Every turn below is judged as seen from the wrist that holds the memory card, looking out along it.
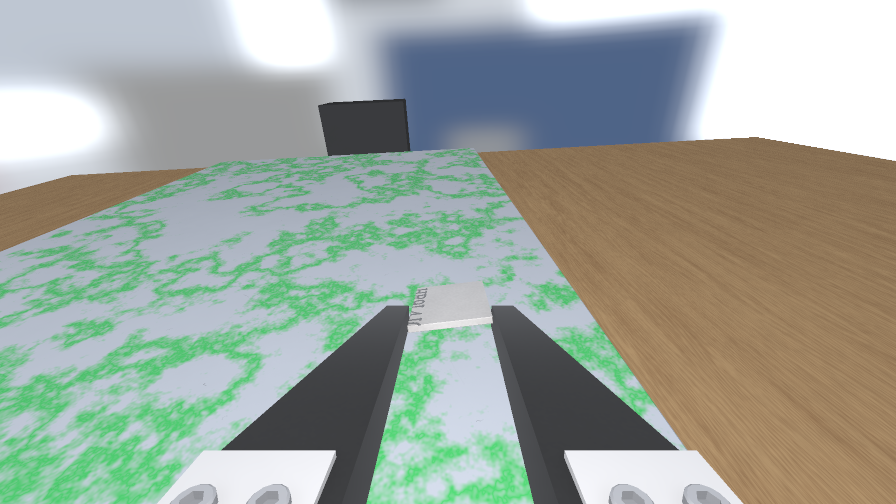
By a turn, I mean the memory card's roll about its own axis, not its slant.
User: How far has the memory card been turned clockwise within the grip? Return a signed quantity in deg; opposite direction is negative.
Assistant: -7.0

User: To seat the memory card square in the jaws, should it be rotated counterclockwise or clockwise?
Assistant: clockwise
